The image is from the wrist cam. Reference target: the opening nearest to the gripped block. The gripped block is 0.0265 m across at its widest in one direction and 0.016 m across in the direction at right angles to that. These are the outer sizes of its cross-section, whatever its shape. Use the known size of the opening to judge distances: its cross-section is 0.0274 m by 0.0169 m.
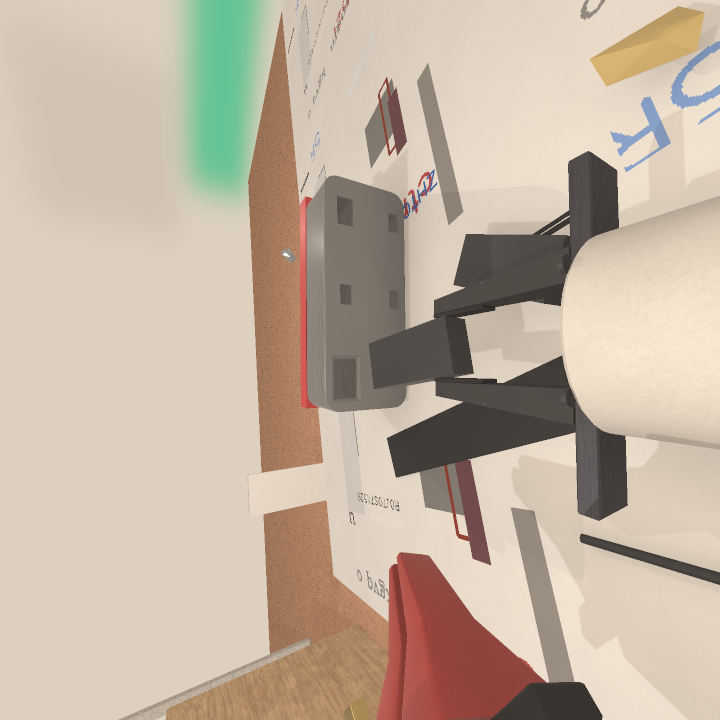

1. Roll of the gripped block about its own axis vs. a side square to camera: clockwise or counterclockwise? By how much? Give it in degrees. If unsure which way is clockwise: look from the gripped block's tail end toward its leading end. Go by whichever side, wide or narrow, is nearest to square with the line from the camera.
Clockwise, 12°
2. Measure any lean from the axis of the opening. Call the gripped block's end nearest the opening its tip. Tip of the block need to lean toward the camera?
No
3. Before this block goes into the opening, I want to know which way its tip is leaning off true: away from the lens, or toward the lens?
Toward the lens
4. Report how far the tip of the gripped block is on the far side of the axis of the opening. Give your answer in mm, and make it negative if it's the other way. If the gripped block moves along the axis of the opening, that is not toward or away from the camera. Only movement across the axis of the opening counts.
5.6
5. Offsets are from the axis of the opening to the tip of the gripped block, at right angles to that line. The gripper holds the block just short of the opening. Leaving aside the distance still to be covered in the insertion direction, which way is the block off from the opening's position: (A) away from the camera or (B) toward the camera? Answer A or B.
A
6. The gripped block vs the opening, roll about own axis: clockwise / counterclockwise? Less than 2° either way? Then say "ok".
ok
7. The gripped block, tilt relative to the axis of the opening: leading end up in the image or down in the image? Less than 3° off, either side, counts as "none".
Down
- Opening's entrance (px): (346, 378)
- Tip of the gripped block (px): (381, 366)
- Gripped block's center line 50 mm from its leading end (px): (452, 346)
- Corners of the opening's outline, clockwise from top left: (335, 358), (357, 358), (357, 398), (335, 399)
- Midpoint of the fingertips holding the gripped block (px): (440, 348)
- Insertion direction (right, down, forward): [-0.47, 0.03, 0.88]
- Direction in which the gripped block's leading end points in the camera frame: [-0.61, 0.20, 0.76]
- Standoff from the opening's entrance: 35.1 mm
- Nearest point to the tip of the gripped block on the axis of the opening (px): (372, 380)
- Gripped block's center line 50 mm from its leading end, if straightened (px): (440, 365)
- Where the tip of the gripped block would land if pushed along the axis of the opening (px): (354, 366)
